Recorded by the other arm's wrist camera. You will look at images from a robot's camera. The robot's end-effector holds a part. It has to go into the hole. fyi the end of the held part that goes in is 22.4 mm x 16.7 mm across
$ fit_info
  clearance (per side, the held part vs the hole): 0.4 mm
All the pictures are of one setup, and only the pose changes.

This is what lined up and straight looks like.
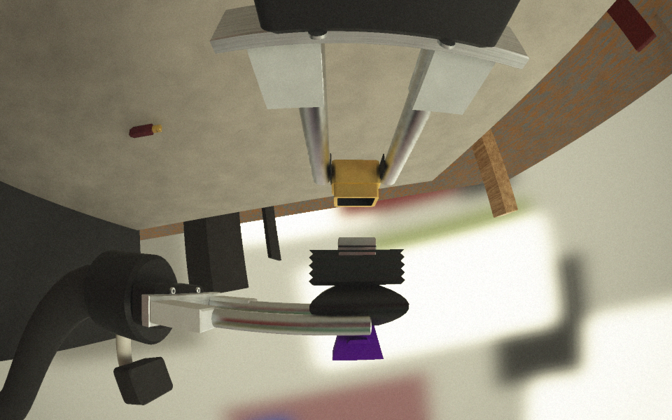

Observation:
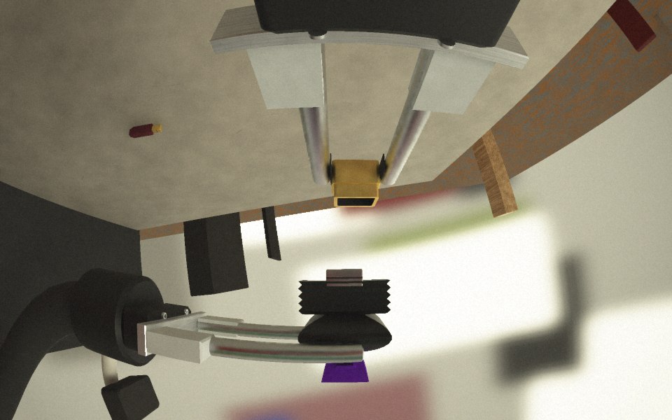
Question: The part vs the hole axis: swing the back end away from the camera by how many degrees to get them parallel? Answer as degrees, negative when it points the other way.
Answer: -2
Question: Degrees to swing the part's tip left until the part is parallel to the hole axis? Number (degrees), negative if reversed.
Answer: 0
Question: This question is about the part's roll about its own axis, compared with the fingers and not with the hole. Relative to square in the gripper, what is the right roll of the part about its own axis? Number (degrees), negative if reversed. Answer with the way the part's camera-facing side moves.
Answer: -9
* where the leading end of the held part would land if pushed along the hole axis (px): (343, 205)

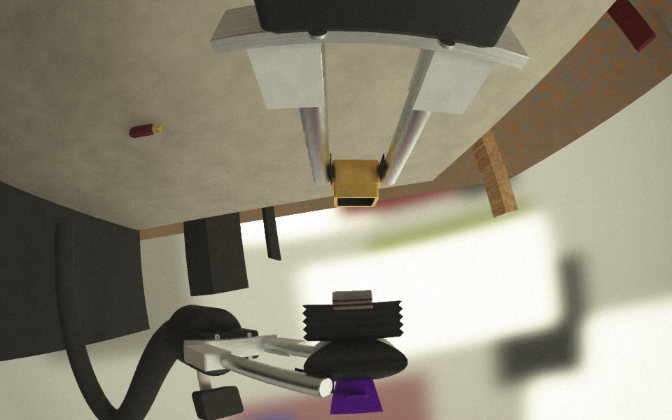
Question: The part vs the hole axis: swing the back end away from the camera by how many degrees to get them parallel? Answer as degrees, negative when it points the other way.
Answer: +4
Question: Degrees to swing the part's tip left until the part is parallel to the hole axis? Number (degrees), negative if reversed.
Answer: -2
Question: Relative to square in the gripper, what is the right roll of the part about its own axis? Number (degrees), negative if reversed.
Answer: +32
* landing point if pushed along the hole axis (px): (350, 200)

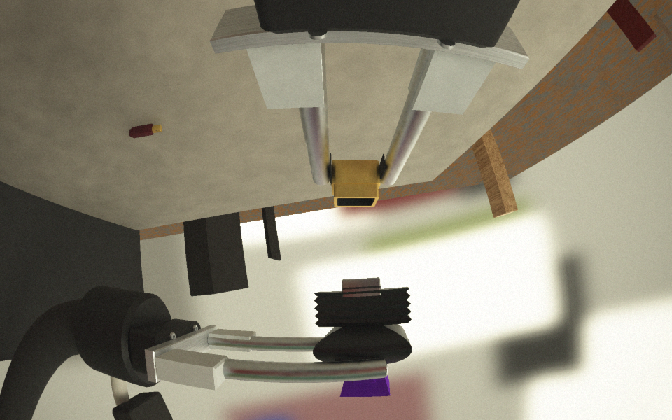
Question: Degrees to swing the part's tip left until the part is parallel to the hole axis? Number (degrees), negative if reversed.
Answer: -3
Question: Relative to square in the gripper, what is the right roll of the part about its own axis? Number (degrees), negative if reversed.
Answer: -15
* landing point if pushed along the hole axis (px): (360, 202)

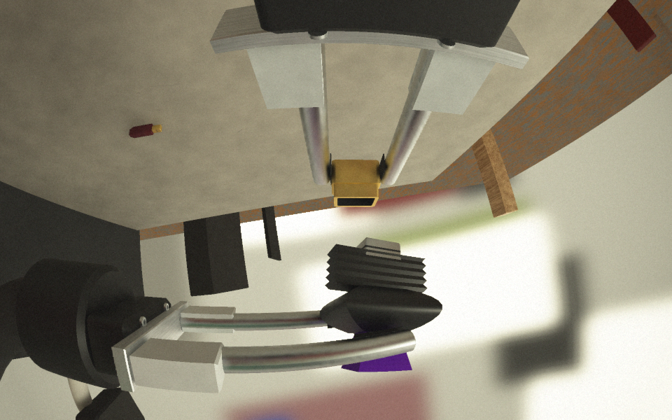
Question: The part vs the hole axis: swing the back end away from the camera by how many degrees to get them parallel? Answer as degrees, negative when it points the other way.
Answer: +16
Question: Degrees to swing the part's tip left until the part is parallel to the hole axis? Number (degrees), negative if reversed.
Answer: +2
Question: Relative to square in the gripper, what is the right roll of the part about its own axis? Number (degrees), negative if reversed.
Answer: -2
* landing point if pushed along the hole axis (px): (375, 199)

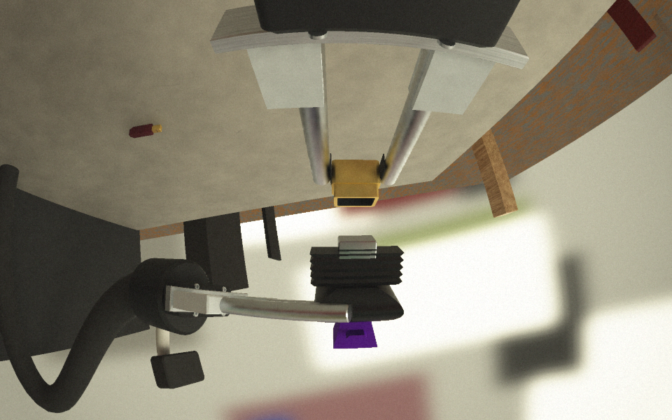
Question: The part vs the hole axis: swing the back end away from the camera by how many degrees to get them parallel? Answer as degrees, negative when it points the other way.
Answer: -21
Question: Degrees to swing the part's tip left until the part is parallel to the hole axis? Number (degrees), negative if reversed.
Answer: +2
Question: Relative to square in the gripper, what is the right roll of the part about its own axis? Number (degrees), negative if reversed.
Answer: +18
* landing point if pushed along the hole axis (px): (355, 200)

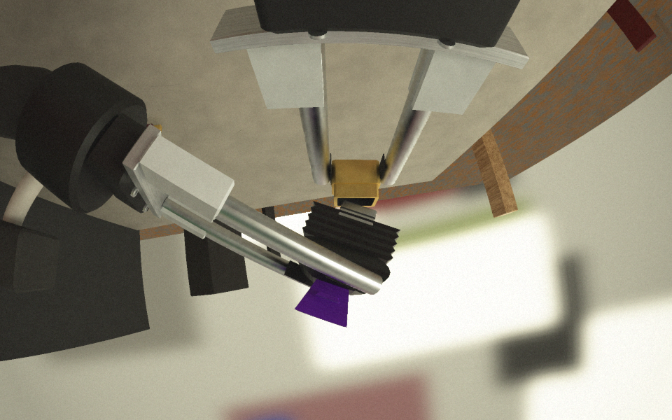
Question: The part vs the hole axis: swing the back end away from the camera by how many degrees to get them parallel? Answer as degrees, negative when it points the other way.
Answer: +12
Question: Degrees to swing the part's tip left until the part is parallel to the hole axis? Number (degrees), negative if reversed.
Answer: +18
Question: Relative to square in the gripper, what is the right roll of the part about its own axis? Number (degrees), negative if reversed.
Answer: -31
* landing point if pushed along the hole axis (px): (358, 203)

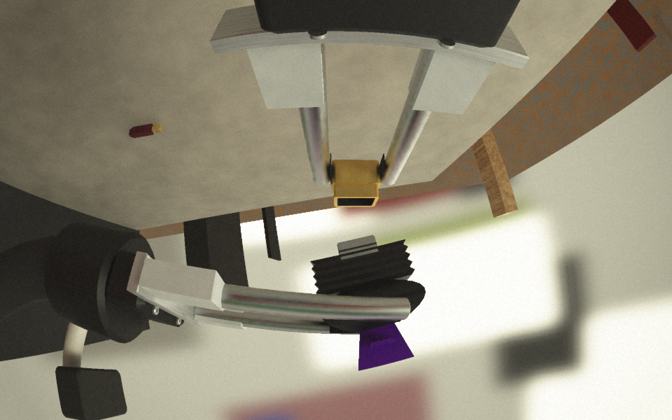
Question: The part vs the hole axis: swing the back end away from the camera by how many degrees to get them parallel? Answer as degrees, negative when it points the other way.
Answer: +12
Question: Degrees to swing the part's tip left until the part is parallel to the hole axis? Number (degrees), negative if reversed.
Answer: -12
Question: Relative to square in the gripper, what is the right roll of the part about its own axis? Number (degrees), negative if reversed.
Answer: -17
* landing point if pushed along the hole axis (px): (355, 200)
